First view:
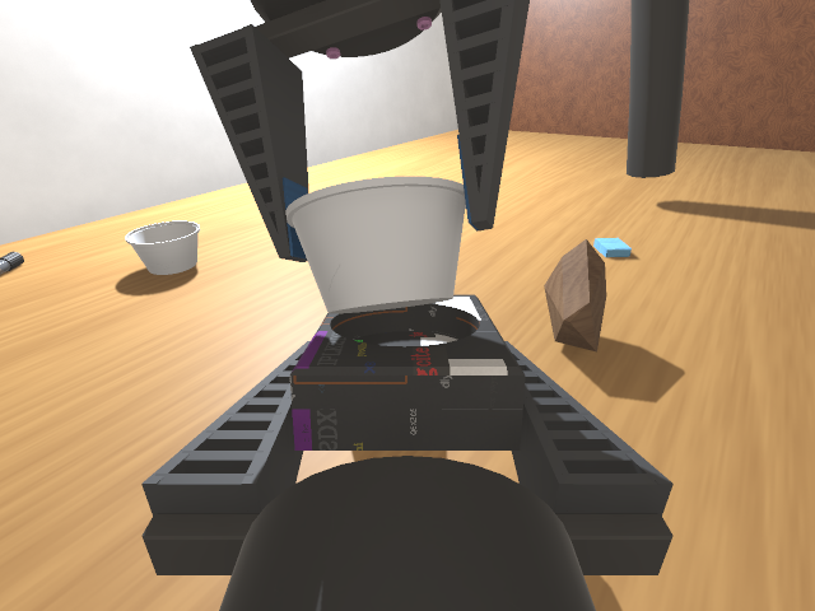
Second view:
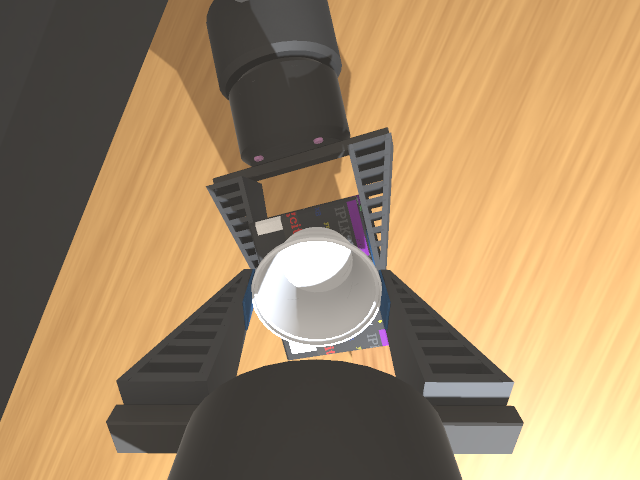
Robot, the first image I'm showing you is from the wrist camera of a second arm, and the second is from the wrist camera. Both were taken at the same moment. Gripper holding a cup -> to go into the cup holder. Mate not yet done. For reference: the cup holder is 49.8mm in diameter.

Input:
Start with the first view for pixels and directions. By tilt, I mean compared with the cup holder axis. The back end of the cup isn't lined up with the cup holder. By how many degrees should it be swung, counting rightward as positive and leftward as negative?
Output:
+6°
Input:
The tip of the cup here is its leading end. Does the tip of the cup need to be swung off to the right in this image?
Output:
No.
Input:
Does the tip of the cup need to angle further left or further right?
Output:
Further left
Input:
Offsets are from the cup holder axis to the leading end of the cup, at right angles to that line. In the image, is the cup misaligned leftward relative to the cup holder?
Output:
Yes
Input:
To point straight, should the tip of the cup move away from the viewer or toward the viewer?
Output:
away
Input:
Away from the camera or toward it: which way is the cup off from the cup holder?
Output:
toward
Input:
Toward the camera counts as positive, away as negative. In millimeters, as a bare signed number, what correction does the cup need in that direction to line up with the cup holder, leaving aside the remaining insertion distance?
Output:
-15.6
